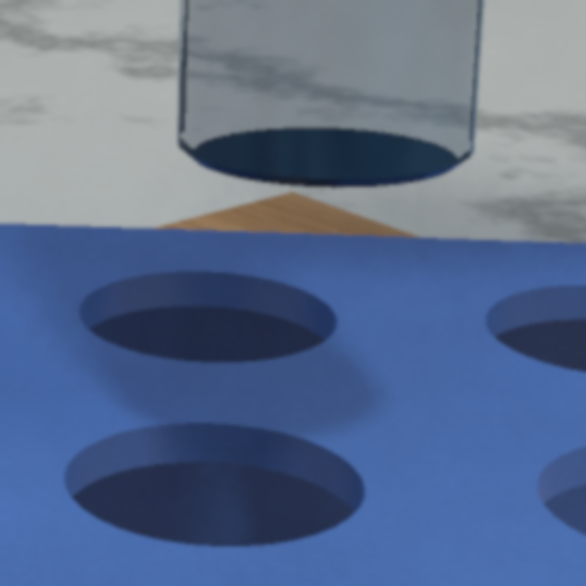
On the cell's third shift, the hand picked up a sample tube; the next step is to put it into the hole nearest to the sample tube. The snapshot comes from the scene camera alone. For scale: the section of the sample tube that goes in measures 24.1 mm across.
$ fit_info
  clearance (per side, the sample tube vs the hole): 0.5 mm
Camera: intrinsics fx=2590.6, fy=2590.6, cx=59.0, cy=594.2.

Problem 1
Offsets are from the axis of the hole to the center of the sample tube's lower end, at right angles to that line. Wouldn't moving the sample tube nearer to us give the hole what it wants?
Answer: Yes

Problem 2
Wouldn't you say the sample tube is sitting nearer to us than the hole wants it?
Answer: No

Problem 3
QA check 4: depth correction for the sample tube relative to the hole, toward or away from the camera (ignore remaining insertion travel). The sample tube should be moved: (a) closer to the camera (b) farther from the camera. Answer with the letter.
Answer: a

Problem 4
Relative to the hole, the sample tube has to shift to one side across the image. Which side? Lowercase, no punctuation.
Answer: left

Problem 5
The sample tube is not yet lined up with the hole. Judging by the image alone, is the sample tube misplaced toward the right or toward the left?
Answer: Toward the right

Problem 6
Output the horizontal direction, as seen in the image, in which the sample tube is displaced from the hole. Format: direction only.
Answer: right

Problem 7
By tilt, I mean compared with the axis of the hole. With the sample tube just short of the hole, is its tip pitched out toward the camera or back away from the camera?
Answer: Out toward the camera

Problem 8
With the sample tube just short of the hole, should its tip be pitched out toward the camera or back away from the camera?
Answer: Back away from the camera

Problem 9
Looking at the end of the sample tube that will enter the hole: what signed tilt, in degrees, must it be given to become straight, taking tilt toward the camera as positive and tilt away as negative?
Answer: -4°
